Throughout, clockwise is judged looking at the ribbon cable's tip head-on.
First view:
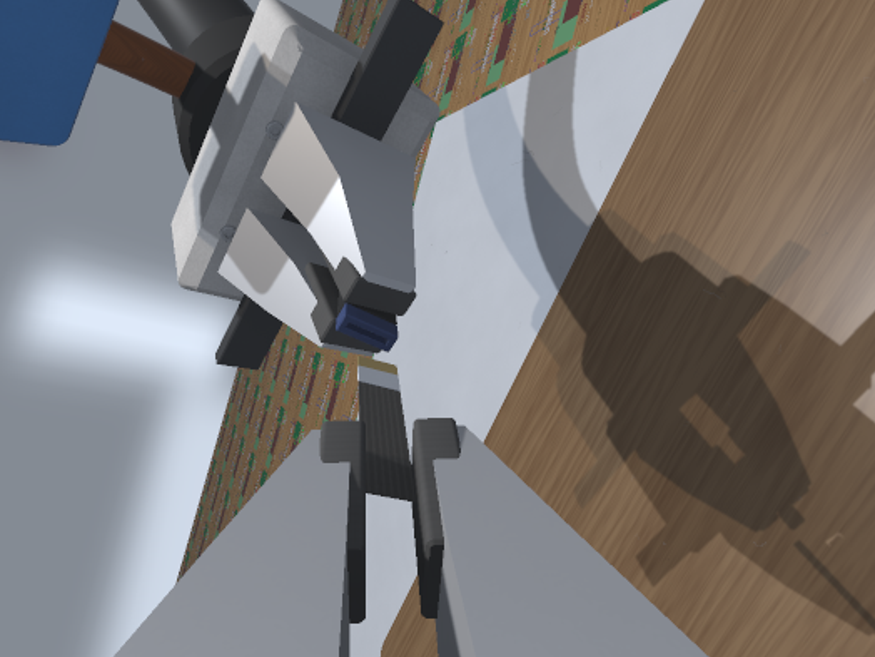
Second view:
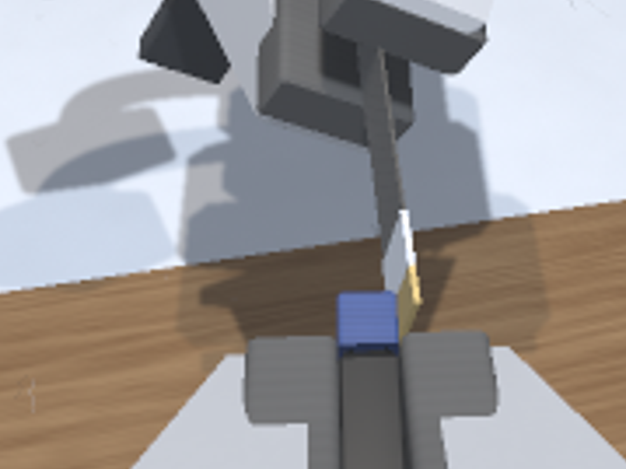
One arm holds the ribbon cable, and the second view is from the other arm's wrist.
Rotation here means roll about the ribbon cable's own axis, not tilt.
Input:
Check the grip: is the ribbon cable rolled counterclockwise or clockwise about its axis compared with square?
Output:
Counterclockwise

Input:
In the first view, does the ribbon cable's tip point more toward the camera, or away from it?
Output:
Away

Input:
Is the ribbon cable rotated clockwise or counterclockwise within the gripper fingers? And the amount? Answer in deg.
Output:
Counterclockwise, 19°
